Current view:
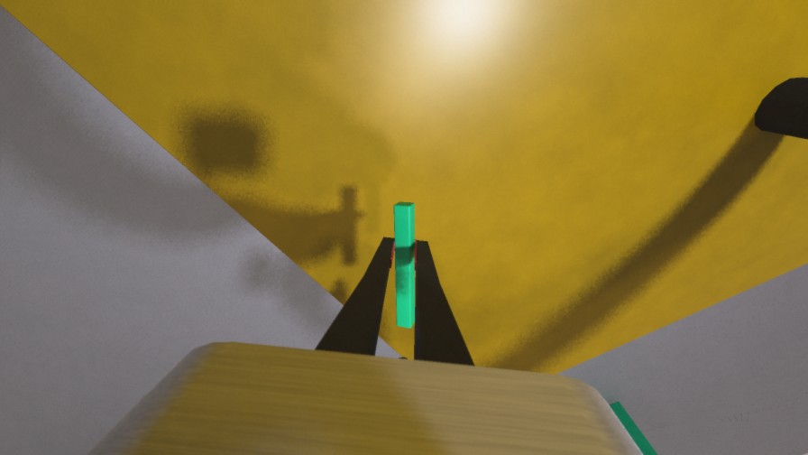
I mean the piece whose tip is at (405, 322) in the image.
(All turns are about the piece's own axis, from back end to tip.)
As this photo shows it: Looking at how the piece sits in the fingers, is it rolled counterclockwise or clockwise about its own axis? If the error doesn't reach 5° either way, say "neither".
Clockwise

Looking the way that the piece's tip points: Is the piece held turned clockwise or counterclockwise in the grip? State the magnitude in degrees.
17° clockwise

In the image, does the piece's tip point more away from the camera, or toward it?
Away

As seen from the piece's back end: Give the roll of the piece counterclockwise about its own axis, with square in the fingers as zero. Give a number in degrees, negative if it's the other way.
-17
